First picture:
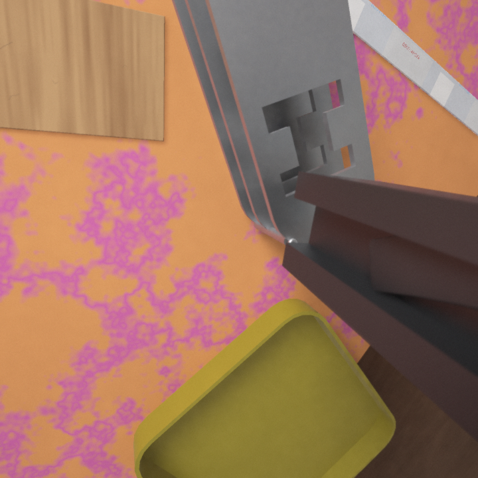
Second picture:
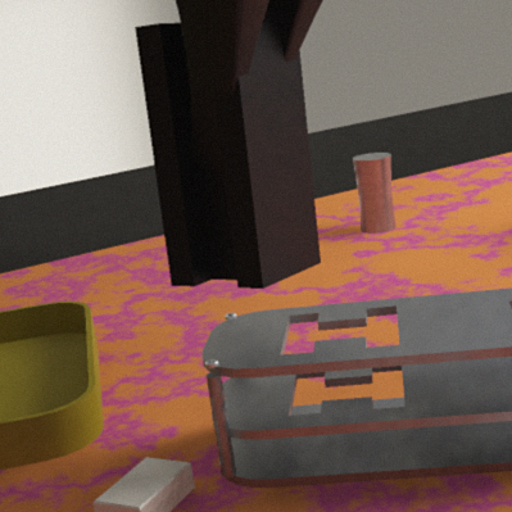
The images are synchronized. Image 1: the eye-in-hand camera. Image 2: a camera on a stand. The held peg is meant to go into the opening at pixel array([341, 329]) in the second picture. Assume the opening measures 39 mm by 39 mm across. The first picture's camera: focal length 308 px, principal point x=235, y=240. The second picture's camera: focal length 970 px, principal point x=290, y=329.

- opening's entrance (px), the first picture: x=312, y=139
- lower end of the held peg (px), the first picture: x=331, y=223
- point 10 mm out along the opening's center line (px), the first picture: x=326, y=138
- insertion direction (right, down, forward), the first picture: [-0.34, -0.26, 0.90]
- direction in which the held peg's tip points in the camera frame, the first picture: [-0.27, -0.29, 0.92]
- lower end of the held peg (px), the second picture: x=247, y=274
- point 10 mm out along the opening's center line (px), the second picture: x=338, y=301
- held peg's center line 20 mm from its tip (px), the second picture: x=240, y=218
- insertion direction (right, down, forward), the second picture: [0.12, 0.93, 0.33]
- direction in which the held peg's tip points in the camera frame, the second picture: [0.11, 0.96, 0.26]
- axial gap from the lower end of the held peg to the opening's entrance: 19.3 mm
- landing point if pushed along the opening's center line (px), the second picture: x=254, y=325
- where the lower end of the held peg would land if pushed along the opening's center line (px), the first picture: x=306, y=214
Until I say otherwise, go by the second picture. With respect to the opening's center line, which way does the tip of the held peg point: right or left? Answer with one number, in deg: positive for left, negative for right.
1
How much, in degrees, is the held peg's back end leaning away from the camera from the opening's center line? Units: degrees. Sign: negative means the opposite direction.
5
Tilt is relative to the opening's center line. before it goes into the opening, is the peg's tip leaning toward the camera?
yes
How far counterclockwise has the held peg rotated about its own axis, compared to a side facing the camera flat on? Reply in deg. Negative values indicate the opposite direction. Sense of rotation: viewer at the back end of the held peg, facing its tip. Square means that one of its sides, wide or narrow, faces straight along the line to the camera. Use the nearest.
-35
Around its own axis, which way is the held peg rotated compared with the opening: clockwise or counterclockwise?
clockwise
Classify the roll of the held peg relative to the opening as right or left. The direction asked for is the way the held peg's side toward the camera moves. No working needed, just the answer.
left
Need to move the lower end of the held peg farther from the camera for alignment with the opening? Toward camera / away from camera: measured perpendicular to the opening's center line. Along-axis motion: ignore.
no
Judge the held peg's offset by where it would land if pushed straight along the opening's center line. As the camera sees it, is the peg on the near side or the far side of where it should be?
the far side
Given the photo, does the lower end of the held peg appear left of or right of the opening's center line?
left
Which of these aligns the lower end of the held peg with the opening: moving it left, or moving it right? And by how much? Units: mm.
30.1 mm right
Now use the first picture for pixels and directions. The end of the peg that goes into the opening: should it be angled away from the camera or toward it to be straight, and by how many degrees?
Toward the camera, 4°
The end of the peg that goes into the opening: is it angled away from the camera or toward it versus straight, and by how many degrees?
Away from the camera, 4°
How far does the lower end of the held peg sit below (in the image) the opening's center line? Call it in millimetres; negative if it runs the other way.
33.5
